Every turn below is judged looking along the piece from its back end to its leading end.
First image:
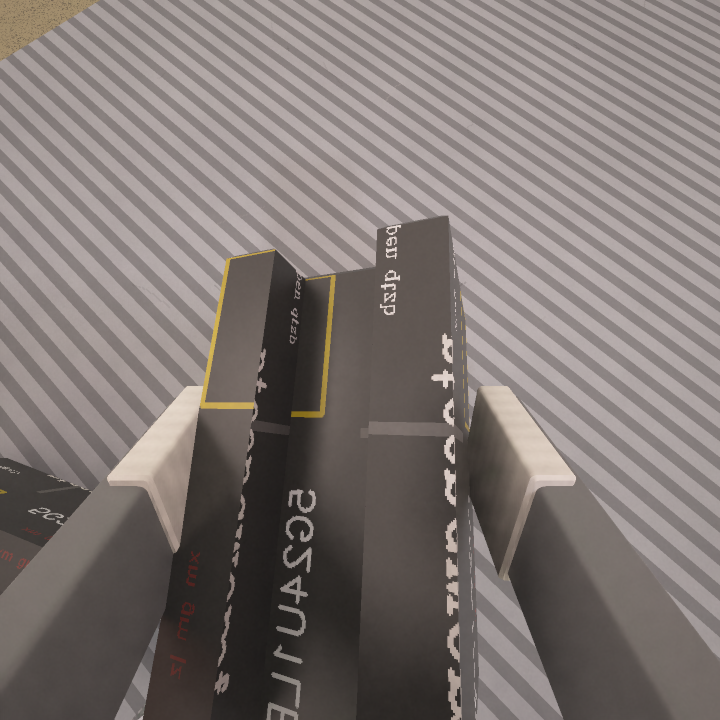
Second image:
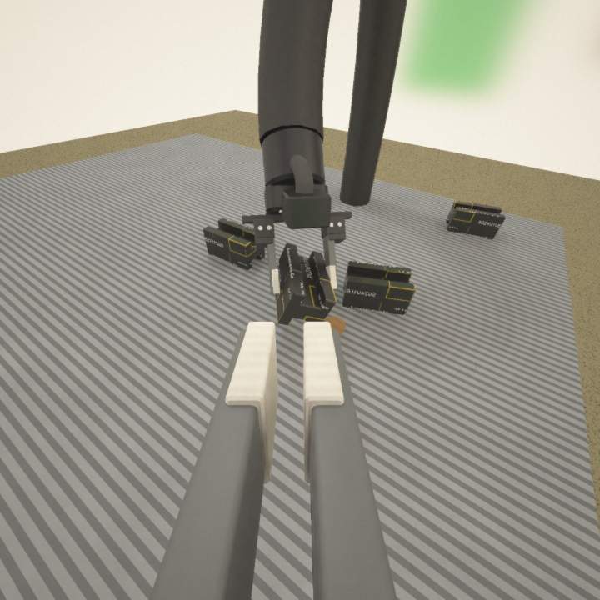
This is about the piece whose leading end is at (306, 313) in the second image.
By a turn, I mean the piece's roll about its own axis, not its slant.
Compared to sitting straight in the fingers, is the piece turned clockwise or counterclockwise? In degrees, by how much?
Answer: 20.4 degrees counterclockwise

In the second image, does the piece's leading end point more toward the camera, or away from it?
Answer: toward

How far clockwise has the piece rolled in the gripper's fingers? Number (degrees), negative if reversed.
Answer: -20.4
